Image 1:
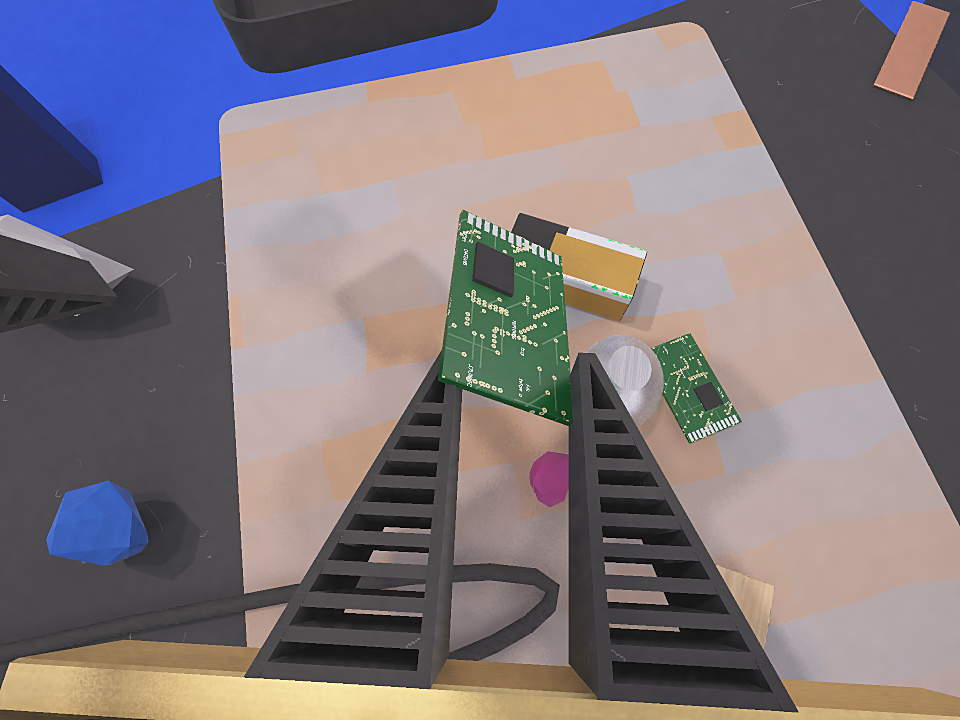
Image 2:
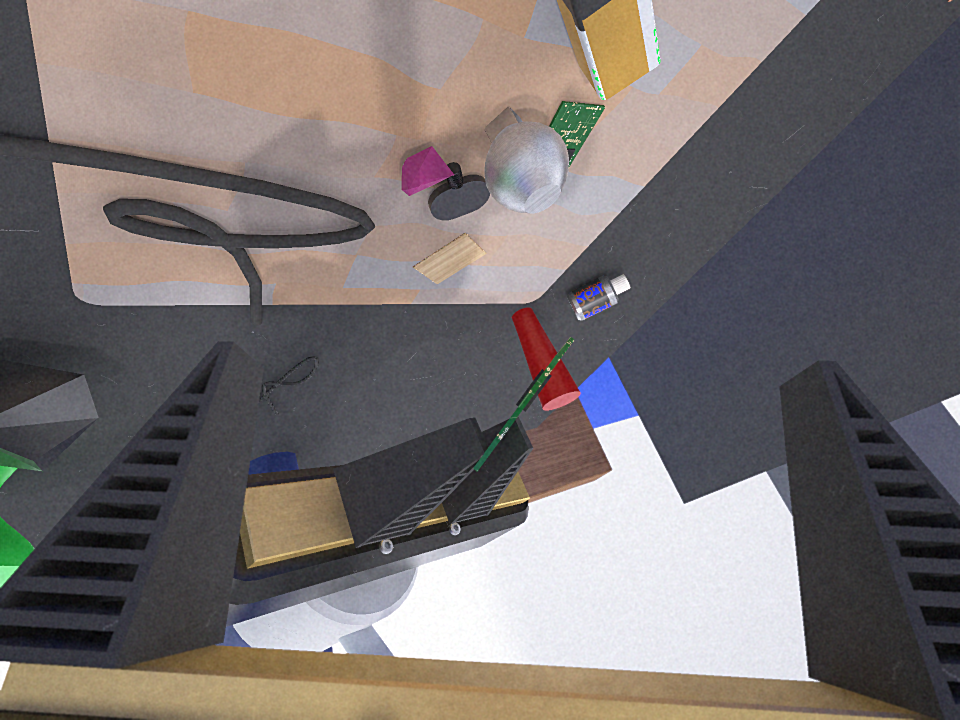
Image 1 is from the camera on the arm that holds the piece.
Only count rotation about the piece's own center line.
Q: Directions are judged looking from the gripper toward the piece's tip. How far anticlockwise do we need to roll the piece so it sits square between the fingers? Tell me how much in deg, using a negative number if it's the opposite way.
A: 28
